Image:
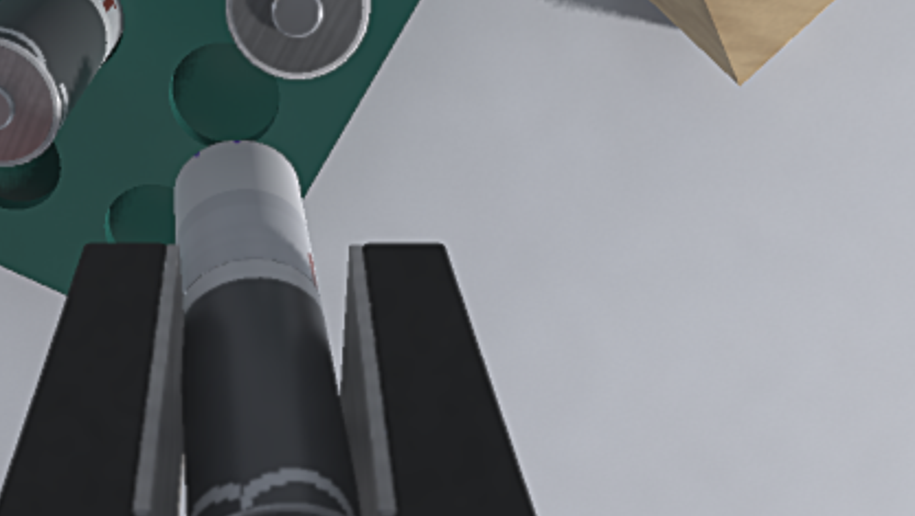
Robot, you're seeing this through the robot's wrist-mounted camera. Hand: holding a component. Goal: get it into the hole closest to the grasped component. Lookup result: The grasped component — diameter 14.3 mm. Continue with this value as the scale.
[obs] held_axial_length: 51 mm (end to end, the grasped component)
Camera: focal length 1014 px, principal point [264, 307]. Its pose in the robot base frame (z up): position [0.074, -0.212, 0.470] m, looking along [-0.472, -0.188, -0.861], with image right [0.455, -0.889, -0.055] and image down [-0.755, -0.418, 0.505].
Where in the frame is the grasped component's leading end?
[236, 191]
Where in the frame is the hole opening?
[224, 97]
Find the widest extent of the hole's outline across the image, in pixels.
111
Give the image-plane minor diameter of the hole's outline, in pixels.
105
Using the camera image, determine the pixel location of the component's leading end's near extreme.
[251, 139]
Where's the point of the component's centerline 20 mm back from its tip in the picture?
[249, 307]
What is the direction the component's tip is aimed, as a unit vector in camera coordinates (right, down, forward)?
[-0.09, -0.67, 0.74]
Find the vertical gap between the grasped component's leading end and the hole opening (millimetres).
30
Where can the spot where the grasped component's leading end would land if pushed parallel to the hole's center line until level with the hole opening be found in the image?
[253, 104]
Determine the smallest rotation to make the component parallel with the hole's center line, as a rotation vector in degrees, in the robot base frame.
[-13, 7, 0]
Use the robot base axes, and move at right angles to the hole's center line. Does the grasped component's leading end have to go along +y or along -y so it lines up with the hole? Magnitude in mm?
4 mm +y
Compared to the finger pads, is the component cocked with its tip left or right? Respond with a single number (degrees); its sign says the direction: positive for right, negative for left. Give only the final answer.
-5
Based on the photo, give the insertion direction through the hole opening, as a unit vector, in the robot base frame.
[0.00, 0.00, -1.00]
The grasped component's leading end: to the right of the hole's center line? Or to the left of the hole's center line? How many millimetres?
4 mm right
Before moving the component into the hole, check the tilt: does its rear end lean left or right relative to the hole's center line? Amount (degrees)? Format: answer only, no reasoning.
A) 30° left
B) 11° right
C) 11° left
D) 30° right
B
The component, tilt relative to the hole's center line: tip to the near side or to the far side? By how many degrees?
10° to the near side
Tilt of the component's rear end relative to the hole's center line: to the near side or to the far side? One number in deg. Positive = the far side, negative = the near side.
10
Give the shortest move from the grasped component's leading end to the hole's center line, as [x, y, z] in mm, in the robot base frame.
[-1.0, 4.0, 0.0]
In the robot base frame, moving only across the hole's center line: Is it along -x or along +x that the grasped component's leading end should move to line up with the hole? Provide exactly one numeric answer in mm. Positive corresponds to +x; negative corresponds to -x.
-1
